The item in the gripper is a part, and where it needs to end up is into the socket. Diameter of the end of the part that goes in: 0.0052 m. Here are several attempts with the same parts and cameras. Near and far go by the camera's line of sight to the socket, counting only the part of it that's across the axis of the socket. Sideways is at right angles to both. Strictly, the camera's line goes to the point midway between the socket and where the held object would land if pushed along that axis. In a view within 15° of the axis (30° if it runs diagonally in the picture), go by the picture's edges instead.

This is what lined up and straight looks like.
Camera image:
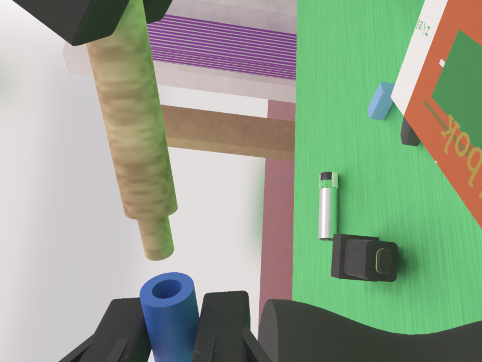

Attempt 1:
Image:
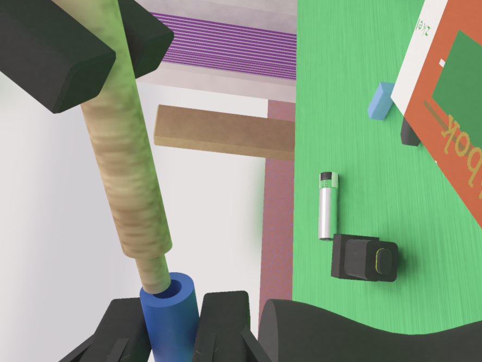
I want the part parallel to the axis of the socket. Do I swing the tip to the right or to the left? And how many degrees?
Left, 2.0°

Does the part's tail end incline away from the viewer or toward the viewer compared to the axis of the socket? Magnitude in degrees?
Toward, 2.6°

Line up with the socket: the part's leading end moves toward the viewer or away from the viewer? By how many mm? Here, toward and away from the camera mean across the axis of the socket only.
Toward, 1.6 mm

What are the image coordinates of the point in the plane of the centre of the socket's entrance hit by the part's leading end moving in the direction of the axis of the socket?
[157, 285]

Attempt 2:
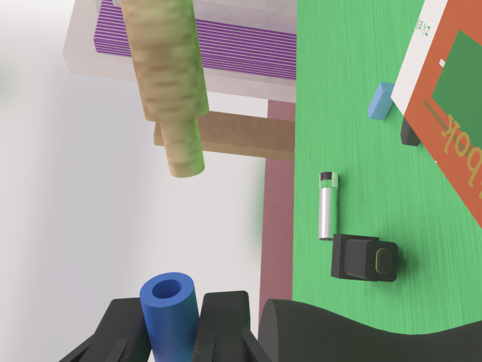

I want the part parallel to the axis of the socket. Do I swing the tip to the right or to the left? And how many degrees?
Left, 1.5°

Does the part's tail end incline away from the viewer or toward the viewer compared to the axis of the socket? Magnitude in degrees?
Away, 1.4°

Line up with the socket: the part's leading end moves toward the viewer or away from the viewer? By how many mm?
Away, 8.9 mm

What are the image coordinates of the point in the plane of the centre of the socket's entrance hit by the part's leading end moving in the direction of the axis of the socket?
[209, 311]

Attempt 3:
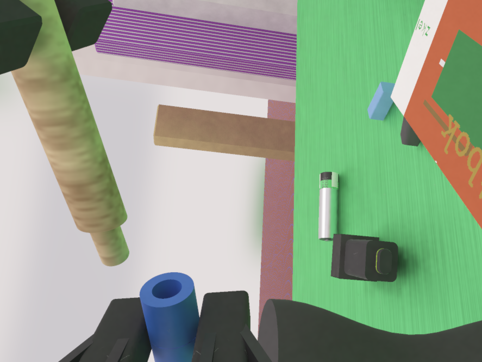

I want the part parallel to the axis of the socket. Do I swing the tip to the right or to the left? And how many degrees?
Left, 4.8°

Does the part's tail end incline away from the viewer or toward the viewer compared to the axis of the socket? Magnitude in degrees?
Toward, 7.1°

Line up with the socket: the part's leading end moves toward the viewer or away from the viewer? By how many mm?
Toward, 5.7 mm

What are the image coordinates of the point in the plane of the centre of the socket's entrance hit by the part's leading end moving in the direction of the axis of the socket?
[122, 282]

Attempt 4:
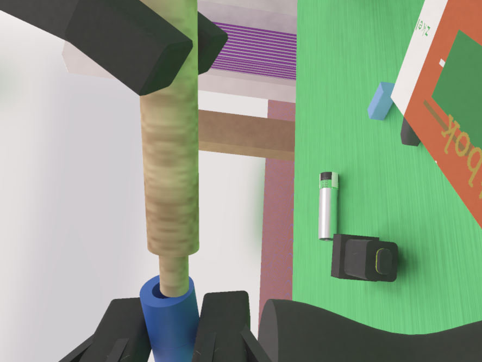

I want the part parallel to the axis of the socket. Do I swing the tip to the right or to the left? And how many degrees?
Right, 7.5°

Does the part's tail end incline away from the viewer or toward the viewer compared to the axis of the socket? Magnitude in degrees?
Away, 2.3°

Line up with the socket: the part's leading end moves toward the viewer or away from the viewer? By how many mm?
Away, 1.3 mm

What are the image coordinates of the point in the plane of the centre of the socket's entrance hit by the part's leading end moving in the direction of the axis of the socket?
[175, 291]

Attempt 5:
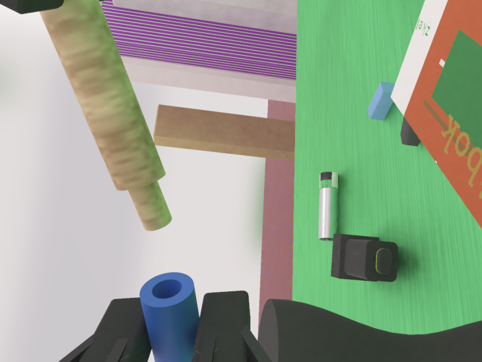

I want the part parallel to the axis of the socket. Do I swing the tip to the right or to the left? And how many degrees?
Left, 10.2°

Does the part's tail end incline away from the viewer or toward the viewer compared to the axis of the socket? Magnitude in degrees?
Away, 6.7°

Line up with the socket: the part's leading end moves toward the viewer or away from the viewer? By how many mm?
Toward, 2.6 mm

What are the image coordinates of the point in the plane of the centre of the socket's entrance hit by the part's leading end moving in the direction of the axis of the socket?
[169, 279]

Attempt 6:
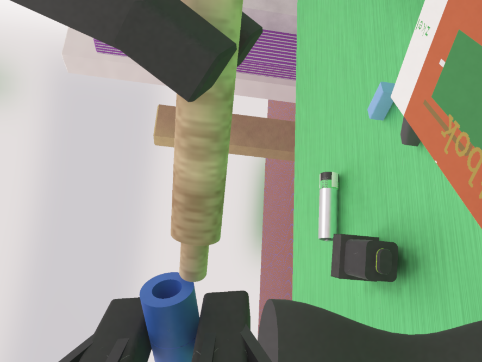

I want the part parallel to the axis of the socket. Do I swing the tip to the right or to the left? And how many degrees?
Right, 10.6°

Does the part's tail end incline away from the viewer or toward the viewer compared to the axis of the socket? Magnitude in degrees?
Toward, 2.9°

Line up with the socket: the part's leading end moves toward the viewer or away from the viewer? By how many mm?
Toward, 2.0 mm

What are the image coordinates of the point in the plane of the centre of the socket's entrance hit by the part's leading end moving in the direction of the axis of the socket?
[193, 276]

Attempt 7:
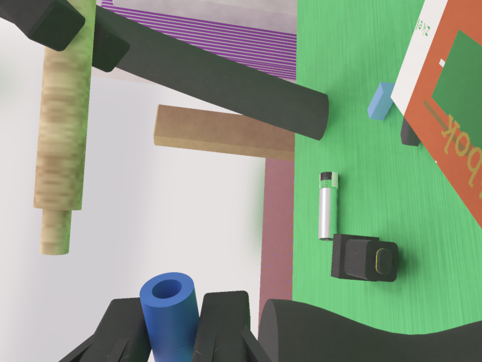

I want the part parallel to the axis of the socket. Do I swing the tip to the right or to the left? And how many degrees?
Right, 17.4°

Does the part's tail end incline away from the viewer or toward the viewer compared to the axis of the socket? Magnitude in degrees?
Away, 20.7°

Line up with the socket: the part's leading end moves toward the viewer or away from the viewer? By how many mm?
Toward, 14.6 mm

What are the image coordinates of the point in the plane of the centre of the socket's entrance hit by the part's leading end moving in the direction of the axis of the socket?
[61, 276]
